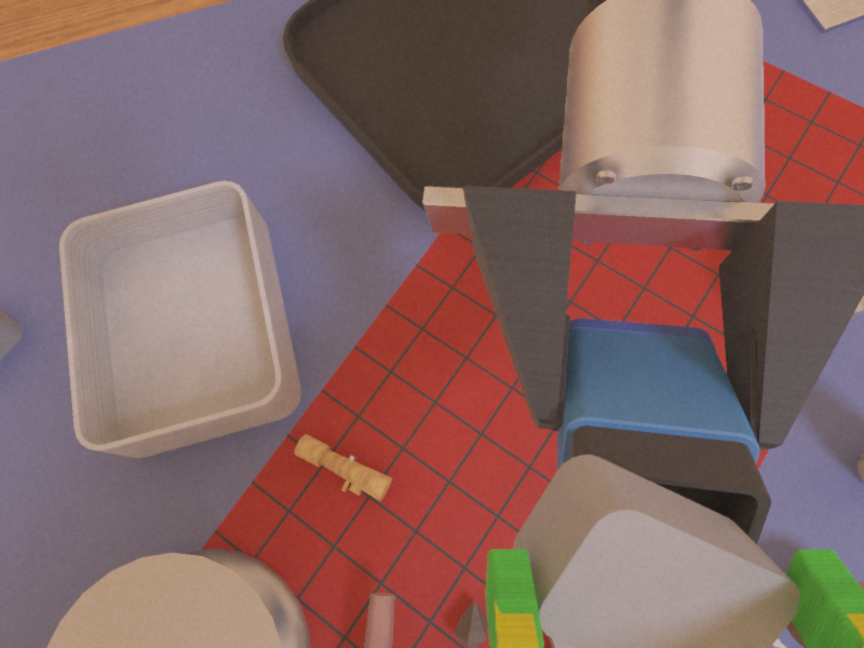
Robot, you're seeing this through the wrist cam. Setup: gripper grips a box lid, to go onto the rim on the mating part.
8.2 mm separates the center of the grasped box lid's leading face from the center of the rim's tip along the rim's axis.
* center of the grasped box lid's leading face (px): [627, 542]
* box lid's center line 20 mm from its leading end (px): [672, 608]
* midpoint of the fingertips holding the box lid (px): [655, 573]
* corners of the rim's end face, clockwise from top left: [575, 468], [775, 492], [748, 569], [565, 543]
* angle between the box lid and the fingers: 13°
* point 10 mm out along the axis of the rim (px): [670, 554]
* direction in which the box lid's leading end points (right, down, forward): [-0.11, -0.28, 0.96]
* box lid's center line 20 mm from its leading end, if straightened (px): [638, 624]
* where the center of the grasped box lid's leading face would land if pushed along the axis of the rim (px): [624, 514]
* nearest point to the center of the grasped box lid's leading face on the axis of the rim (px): [669, 548]
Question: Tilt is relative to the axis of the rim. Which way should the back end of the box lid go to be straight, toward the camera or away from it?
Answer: Away from the camera, by 7°.
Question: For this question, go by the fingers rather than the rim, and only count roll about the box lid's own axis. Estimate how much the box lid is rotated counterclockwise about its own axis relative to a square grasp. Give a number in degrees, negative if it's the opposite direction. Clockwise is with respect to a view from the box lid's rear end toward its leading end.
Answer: -28
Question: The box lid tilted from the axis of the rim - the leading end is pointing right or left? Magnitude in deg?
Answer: left, 19°
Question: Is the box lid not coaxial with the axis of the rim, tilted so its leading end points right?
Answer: no
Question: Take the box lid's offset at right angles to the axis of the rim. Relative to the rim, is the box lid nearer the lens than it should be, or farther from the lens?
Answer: Nearer
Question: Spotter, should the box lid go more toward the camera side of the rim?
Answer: No
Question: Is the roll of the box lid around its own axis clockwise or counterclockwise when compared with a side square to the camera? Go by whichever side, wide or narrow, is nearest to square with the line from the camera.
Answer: counterclockwise
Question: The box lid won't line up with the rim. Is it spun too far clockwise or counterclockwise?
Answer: It's spun 28° too far clockwise.
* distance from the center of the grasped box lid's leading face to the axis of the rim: 0.86 cm
